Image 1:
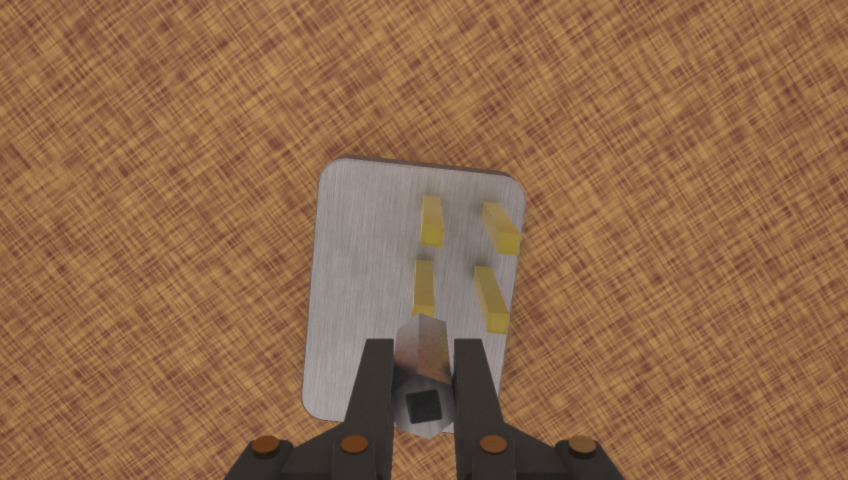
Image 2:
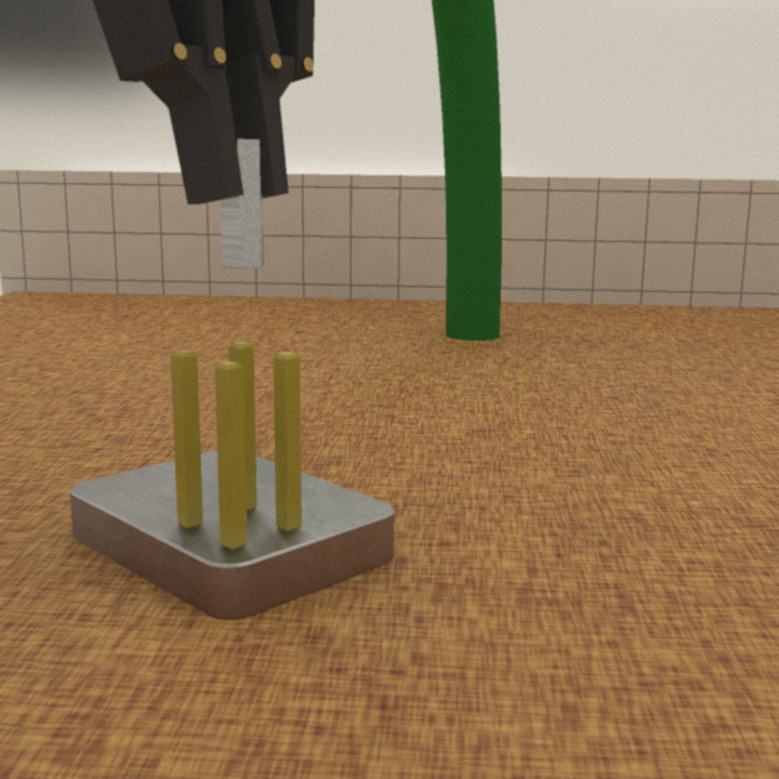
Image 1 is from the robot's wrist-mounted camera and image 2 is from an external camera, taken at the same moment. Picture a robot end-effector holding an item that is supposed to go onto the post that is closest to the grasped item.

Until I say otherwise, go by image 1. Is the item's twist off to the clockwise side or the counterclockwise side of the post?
counterclockwise
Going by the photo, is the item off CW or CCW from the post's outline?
It's off 16.1° CCW.
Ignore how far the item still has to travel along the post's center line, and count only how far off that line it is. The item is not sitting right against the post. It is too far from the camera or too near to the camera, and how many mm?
Too near to the camera, by 2.4 mm.
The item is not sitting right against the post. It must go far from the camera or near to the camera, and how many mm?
Far from the camera, by 2.4 mm.
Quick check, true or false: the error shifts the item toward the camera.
True
